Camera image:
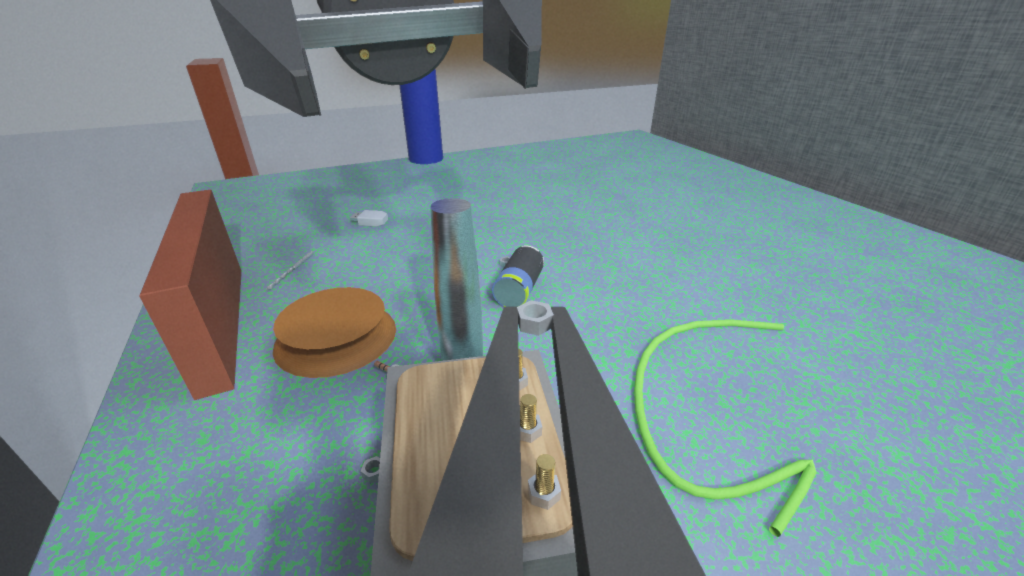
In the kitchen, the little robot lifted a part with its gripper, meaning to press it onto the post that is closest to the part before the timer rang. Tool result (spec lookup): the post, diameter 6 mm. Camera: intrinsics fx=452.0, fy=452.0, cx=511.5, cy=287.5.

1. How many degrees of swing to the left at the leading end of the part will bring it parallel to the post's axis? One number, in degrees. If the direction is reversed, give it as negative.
0
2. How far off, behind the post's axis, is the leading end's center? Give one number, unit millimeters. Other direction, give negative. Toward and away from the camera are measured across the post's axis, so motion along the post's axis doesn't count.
-7.3
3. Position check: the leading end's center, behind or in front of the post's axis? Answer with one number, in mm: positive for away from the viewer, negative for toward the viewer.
-7.3
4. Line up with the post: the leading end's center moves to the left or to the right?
Left
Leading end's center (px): (534, 324)
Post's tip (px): (528, 399)
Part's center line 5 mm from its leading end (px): (535, 311)
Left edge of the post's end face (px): (520, 399)
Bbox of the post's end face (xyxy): [520, 393, 536, 405]
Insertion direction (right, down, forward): [0.00, 0.84, 0.53]
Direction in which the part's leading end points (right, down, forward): [0.00, 0.84, 0.53]
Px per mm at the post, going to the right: 2.8
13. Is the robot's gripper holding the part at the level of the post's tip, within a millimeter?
No
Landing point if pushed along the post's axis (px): (531, 415)
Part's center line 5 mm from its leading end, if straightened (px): (535, 311)
